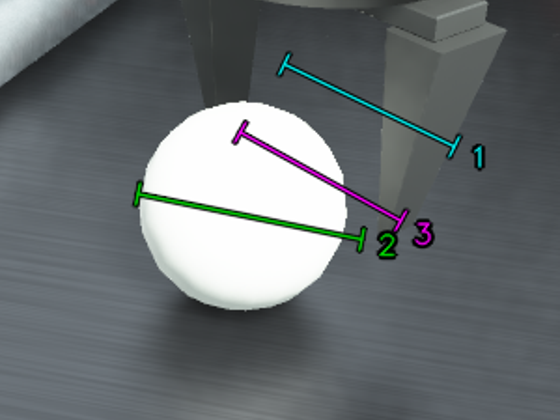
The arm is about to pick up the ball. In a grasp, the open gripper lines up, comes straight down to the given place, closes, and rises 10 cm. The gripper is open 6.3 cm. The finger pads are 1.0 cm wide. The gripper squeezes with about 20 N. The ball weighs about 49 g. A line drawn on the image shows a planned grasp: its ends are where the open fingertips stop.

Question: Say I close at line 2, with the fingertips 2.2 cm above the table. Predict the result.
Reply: It's held firmly, and lifts cleanly.
